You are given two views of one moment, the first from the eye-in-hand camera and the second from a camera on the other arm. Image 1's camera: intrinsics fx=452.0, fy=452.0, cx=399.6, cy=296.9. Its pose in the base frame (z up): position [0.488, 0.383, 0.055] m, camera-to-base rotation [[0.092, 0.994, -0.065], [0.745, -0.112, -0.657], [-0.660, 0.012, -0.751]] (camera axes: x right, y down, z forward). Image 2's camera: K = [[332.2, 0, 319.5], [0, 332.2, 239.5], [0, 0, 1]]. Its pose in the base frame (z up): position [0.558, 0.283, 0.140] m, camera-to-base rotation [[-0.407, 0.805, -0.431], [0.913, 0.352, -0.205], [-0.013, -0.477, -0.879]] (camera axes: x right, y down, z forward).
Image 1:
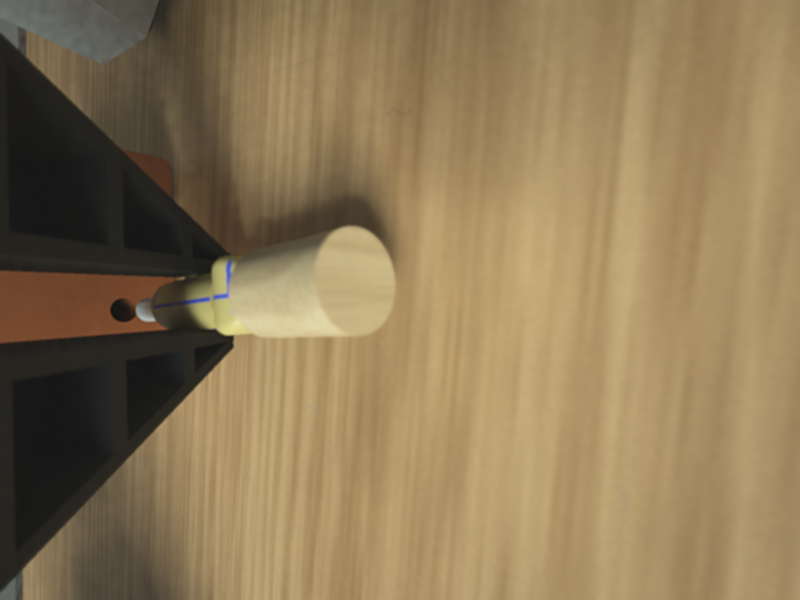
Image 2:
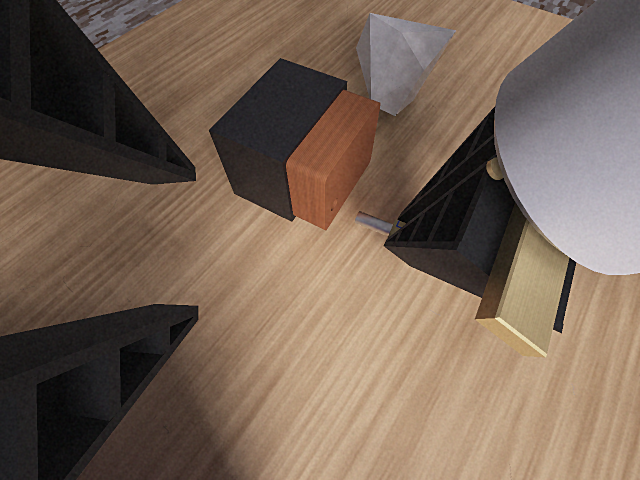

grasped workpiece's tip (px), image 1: [148, 309]
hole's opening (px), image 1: [124, 310]
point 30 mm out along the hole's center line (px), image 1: [172, 310]
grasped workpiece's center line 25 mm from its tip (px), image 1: [194, 303]
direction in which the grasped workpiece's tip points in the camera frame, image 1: [-0.75, 0.07, 0.66]
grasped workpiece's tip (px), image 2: [357, 216]
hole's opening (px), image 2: [334, 204]
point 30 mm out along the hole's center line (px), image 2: [395, 232]
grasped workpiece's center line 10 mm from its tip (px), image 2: [377, 225]
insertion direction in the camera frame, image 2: [-0.87, -0.43, 0.24]
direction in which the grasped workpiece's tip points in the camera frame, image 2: [-0.90, -0.39, 0.22]
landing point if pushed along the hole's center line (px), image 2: [334, 206]
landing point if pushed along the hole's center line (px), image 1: [131, 309]
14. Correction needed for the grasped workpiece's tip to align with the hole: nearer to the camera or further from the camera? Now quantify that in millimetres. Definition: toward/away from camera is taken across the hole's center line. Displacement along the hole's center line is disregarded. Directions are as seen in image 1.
1.7 mm nearer
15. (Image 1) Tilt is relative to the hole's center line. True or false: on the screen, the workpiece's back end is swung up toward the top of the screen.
True
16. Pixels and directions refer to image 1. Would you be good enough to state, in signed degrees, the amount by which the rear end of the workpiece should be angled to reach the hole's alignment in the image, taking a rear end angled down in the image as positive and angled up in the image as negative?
+3°
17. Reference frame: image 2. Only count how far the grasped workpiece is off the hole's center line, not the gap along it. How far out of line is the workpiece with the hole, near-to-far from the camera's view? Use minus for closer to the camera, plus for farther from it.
+1.5 mm
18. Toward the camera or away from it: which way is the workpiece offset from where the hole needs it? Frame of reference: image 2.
Away
